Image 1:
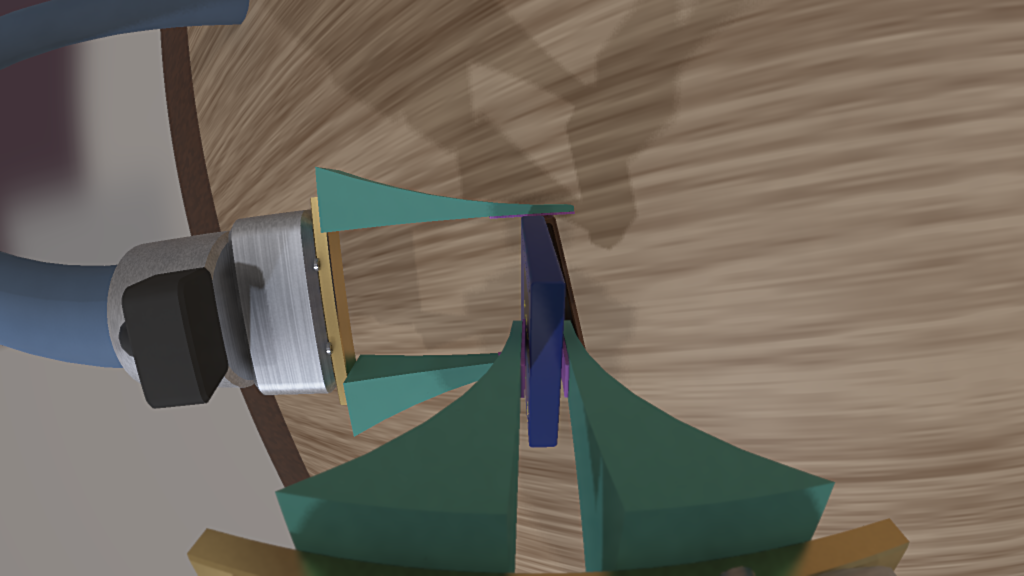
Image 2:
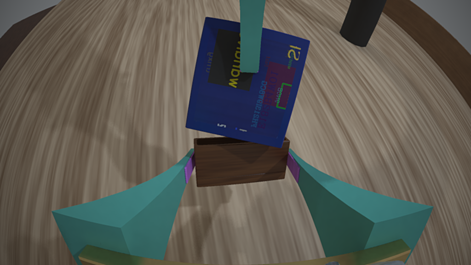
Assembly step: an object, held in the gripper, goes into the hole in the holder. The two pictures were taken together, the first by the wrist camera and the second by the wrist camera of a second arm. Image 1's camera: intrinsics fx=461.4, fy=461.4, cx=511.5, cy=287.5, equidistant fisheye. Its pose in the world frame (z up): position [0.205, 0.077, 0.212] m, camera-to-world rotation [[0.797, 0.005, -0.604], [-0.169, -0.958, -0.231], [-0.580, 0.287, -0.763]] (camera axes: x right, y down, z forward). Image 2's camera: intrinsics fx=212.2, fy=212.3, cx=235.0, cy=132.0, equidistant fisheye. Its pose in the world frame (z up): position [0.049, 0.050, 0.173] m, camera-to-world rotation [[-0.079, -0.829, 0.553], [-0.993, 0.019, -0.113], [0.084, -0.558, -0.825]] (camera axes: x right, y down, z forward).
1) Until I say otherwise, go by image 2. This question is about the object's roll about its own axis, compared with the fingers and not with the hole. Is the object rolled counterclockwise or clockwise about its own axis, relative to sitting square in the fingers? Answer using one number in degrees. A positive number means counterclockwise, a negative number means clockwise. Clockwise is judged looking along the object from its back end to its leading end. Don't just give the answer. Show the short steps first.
Across its leading end, its midline runs from (186, 125) to (280, 145)
Square in the fingers, that would run from (186, 125) to (280, 145)
So it's rolled about 0°
Answer: 0
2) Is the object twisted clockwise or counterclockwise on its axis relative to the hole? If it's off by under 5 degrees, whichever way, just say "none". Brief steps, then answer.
Across its leading end, its midline runs from (186, 125) to (280, 145)
Matched to the hole, that would run from (185, 129) to (277, 141)
So it's rolled about 14° clockwise
Answer: clockwise
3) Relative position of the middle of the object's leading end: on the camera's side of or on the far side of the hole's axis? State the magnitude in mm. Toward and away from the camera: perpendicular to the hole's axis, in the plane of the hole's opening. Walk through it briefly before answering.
Image 2: leading end at (233, 135), hole at (242, 139)
Image 1: leading end at (532, 284), hole at (556, 292)
Let g be the gap along the axis, d the offset away from image 2's camera, and s the offset to the right in image 2
s ≈ -4.8 mm
In image 2 it looks 1.8 mm out along the axis: 0.92 g + 0.39 d + 0.01 s = 1.8
In image 1 it looks -7.6 mm across the axis (right is positive): 0.96 d - 0.27 s = -7.6
Solving: g = 5.9 mm, d = -9.3 mm
Answer: camera's side, 9.3 mm
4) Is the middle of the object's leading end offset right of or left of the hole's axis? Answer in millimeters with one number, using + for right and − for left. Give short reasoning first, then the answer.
Leading end at (233, 135), hole at (242, 139)
Gap along the axis ≈ 5.9 mm
Pushed straight in, it lands at (233, 145)
Its miss has a component of 8.5 px left
Scale that way ≈ 1.78 px/mm
Offset = 8.5 / 1.78 = 4.8 mm
Answer: -4.8
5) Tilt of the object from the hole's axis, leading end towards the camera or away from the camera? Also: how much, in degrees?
towards, 2 degrees
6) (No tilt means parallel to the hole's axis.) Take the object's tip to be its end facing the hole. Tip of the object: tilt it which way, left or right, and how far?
11° to the right
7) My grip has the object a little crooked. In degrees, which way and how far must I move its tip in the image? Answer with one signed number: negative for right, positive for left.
-11°
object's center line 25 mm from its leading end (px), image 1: (537, 316)
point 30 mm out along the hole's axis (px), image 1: (563, 315)
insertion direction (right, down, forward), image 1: [0.02, -0.24, 0.97]
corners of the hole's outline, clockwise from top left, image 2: (196, 138), (281, 134), (287, 140), (196, 145)
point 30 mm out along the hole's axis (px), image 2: (244, 88)
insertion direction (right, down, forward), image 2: [-0.02, 0.93, 0.36]
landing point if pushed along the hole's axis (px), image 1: (531, 280)
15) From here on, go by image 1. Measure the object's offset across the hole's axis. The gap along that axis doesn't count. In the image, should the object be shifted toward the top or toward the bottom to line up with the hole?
Toward the bottom
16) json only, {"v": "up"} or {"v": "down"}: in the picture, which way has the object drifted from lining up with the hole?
{"v": "up"}
